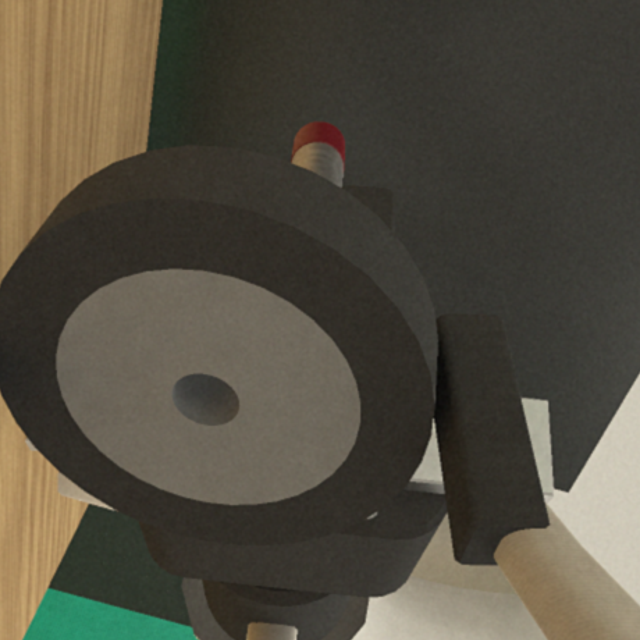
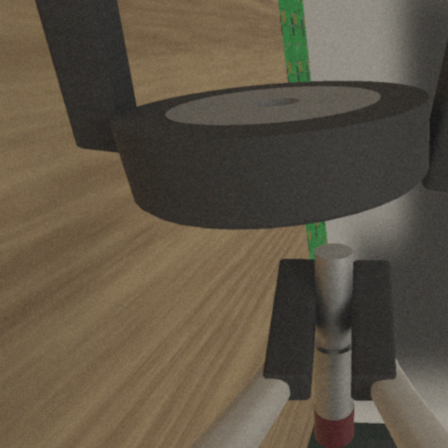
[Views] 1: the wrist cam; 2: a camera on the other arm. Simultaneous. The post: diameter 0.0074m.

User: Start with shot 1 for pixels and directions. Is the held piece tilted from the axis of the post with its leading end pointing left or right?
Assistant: Right
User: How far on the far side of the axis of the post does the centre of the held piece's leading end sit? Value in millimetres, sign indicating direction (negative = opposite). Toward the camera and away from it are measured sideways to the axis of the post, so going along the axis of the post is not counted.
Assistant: -1
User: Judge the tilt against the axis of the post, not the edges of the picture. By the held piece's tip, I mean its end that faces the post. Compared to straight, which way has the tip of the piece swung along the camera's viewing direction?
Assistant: Toward the camera
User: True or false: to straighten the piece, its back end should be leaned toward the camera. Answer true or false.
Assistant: true
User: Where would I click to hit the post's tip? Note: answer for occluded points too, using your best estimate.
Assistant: x=303, y=291
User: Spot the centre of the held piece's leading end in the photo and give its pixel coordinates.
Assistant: x=229, y=334
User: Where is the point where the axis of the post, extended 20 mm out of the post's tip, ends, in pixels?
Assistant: x=293, y=384
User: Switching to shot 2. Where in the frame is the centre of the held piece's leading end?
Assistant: x=286, y=174
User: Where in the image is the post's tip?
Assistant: x=333, y=251
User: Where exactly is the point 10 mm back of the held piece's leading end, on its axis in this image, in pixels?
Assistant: x=278, y=115
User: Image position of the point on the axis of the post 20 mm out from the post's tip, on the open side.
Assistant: x=333, y=143
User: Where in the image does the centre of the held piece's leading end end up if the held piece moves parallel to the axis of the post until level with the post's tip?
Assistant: x=290, y=246
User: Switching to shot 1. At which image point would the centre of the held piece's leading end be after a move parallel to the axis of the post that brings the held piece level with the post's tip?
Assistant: x=242, y=273
